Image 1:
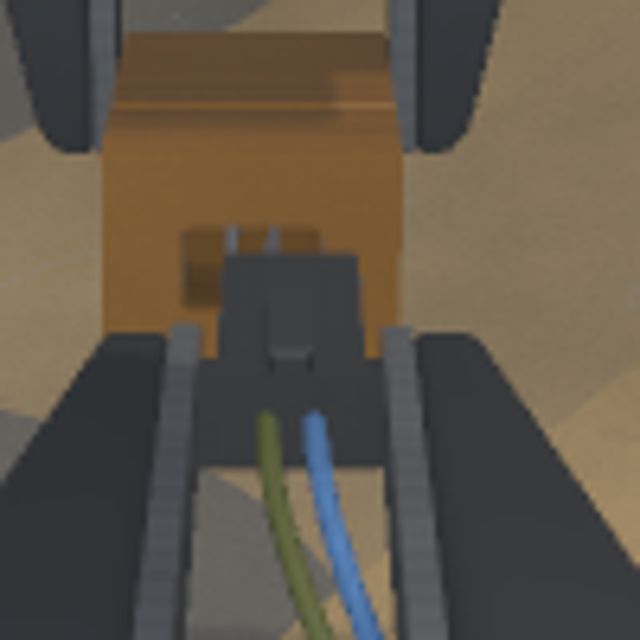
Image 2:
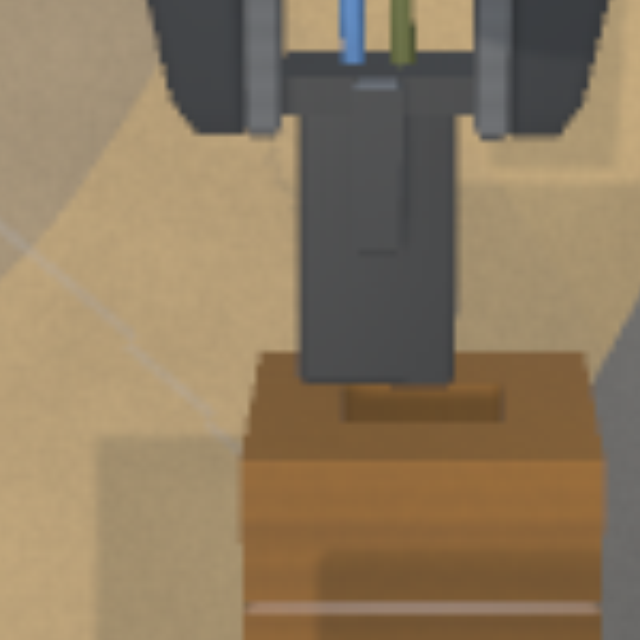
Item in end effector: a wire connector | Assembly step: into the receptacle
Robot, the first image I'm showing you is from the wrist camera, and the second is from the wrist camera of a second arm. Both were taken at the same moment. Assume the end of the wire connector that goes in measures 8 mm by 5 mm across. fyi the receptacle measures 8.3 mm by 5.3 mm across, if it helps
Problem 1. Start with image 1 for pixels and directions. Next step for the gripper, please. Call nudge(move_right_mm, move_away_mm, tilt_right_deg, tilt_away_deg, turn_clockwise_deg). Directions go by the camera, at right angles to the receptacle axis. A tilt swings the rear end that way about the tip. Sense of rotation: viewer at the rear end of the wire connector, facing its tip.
nudge(-2.3, -0.7, 0, 0, 0)
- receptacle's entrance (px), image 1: [251, 269]
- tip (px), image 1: [290, 291]
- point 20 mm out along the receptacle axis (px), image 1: [248, 429]
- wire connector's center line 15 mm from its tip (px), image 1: [290, 410]
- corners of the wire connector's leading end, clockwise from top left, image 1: [223, 251], [358, 251], [358, 330], [223, 330]
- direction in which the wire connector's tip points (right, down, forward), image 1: [0.00, -0.19, 0.98]
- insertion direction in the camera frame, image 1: [-0.01, -0.19, 0.98]
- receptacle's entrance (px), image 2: [422, 403]
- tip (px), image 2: [377, 369]
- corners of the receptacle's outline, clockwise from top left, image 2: [343, 384], [500, 384], [504, 423], [340, 423]
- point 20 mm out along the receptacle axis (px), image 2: [422, 27]
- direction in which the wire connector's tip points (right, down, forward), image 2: [-0.01, 0.96, 0.27]
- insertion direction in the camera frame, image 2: [0.00, 0.96, 0.27]
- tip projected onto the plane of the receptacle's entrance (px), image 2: [377, 398]
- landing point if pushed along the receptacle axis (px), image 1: [290, 280]
